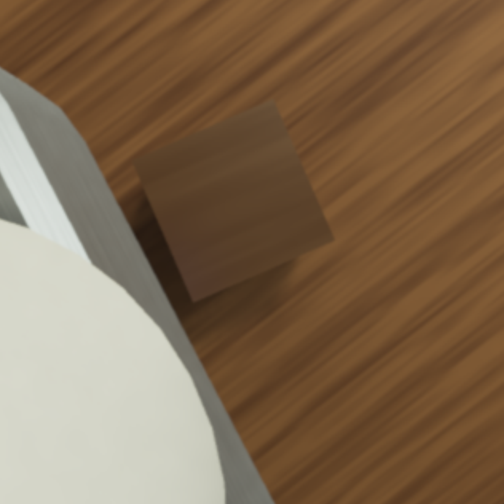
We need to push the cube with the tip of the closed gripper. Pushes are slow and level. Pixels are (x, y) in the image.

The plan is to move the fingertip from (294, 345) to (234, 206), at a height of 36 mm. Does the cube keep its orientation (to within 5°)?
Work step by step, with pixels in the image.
In the image, it goes mostly up.
The center of mass is at (233, 202).
The push's line passes through the center of mass.
Pushing up, through the center of mass, slides it with almost no turn.
Answer: Yes
